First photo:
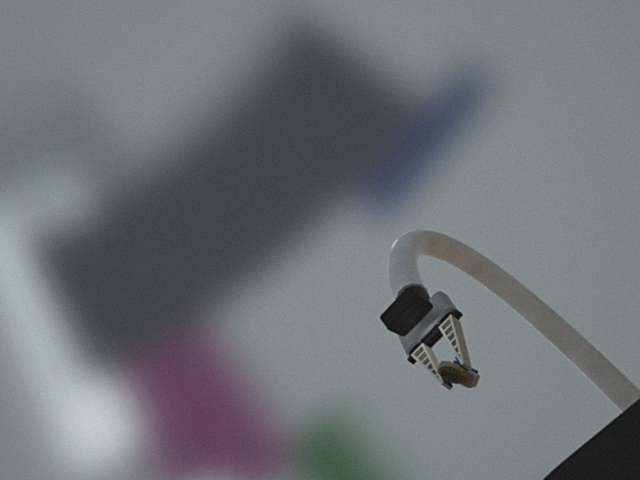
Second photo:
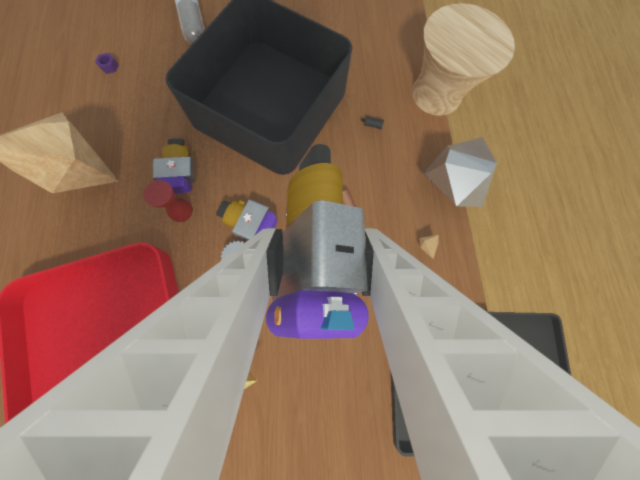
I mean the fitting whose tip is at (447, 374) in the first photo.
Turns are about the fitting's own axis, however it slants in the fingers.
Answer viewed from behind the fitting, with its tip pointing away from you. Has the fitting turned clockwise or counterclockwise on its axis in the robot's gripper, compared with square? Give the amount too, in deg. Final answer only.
24 deg clockwise
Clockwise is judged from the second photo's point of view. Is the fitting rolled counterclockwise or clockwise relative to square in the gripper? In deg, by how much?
24 deg clockwise
